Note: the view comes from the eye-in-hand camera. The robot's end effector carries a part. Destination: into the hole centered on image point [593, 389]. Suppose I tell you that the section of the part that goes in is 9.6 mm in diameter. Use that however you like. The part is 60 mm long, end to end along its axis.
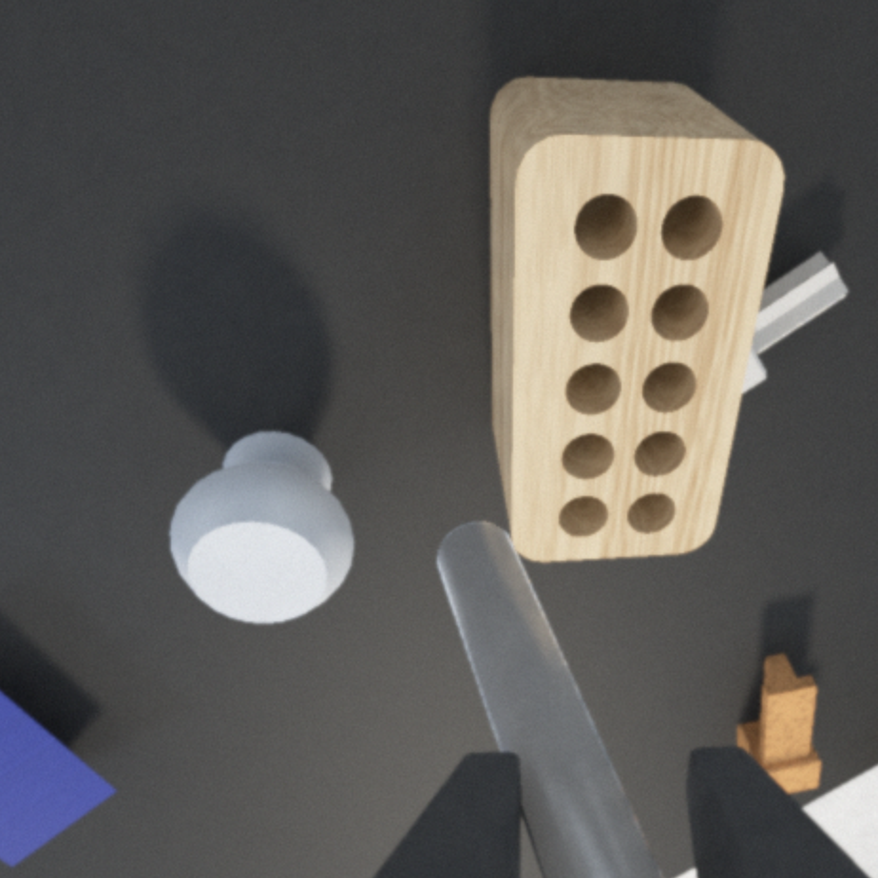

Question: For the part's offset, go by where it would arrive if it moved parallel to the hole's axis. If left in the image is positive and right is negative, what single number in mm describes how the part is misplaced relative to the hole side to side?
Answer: +25 mm

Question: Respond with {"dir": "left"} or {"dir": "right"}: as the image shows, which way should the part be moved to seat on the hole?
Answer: {"dir": "right"}

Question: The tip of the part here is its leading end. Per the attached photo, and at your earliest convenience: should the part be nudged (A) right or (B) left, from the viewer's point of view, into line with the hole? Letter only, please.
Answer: A

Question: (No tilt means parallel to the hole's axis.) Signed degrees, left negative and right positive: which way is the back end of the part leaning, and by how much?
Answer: +9.2°

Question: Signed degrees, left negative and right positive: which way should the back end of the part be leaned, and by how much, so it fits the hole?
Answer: -9.2°

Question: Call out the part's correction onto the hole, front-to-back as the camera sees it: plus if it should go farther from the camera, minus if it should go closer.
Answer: +26 mm

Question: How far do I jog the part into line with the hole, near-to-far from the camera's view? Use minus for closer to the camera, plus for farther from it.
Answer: +26 mm

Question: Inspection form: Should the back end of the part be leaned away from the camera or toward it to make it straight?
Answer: The back end should be leaned 4.0° toward the camera.

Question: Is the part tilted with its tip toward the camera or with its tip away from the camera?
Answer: It's tilted 4.0° with its tip toward the camera.

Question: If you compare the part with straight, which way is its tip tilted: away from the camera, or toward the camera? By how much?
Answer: Toward the camera, 4.0 degrees
